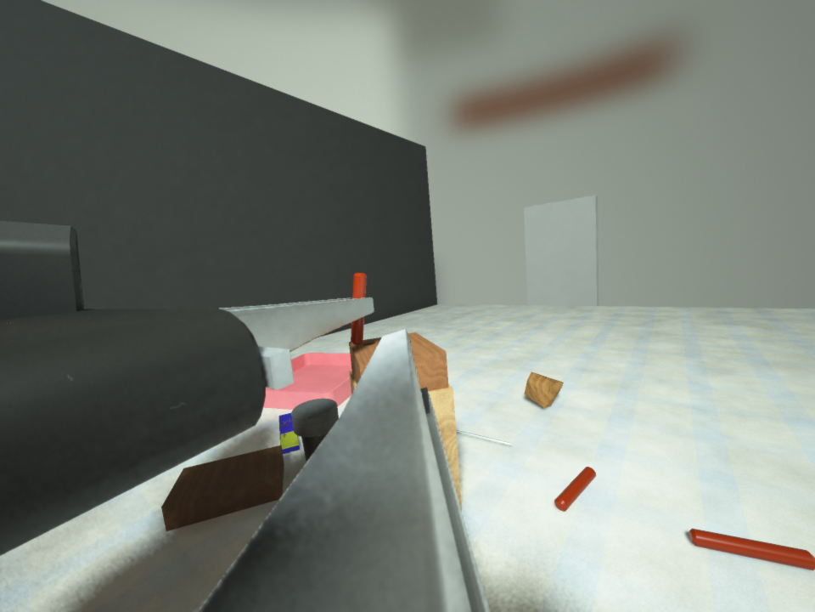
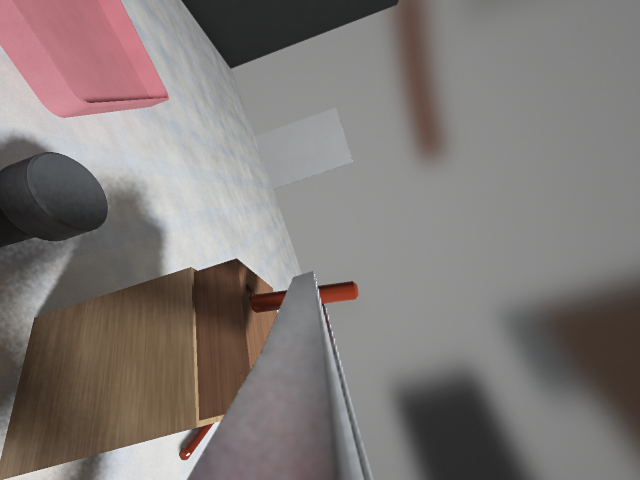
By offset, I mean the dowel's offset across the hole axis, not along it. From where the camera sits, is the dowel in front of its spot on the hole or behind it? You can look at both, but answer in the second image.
in front

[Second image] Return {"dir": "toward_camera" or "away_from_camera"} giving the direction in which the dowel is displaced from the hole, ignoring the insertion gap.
{"dir": "toward_camera"}

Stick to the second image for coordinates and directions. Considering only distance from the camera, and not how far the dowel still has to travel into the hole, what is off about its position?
It is too close to the camera

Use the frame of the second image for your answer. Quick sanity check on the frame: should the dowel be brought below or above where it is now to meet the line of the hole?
Above

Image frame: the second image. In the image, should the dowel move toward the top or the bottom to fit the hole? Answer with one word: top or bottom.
top

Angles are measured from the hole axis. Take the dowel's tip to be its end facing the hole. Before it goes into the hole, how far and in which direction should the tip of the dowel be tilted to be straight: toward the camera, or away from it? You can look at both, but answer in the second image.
5° away from the camera

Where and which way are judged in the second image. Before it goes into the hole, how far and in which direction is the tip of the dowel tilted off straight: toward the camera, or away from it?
5° toward the camera

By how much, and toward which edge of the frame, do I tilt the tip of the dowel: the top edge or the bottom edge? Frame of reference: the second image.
9° toward the bottom edge

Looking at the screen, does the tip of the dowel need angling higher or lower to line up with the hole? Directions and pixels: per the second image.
Lower
